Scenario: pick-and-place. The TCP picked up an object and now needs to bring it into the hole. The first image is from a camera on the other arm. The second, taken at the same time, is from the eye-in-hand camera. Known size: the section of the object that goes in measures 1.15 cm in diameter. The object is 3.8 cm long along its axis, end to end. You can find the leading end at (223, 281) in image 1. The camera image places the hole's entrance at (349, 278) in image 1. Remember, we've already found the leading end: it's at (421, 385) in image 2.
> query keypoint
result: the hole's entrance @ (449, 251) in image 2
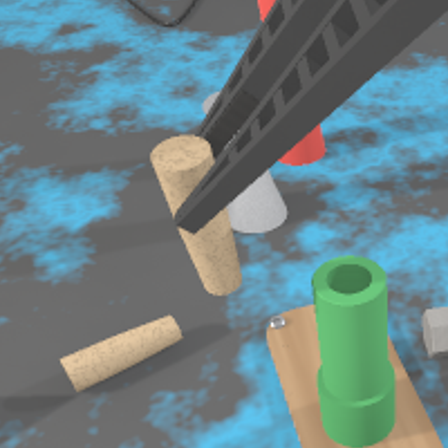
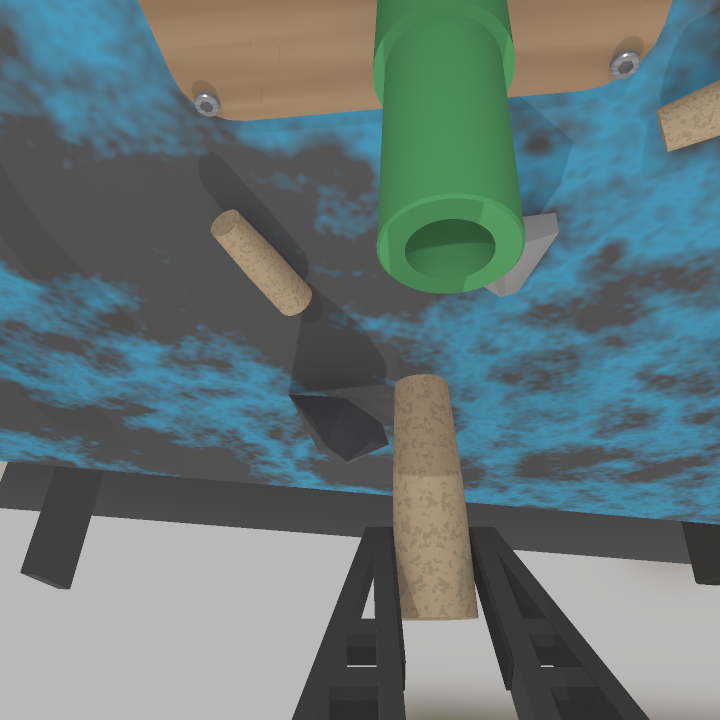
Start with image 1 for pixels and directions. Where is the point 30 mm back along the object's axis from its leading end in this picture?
(190, 183)
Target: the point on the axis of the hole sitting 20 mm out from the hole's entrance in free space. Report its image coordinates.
(344, 215)
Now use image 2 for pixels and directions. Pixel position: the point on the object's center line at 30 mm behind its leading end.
(432, 563)
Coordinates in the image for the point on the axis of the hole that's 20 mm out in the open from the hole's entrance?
(454, 384)
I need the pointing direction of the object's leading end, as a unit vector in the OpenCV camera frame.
[-0.01, -0.89, 0.46]
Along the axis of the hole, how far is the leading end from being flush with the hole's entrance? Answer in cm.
0.39 cm
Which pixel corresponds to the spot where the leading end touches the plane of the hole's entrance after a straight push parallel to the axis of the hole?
(421, 366)
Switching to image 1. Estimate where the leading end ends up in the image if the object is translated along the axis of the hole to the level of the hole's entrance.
(226, 293)
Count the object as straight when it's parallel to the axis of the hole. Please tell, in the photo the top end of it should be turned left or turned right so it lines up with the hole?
right
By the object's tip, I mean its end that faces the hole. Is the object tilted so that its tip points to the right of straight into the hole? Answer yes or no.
yes
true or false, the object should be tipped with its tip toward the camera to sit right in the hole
true
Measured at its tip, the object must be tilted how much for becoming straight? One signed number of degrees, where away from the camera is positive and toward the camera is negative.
-3°
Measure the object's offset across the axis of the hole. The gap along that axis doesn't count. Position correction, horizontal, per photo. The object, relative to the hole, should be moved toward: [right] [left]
Right
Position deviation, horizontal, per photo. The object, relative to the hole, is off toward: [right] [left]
Left
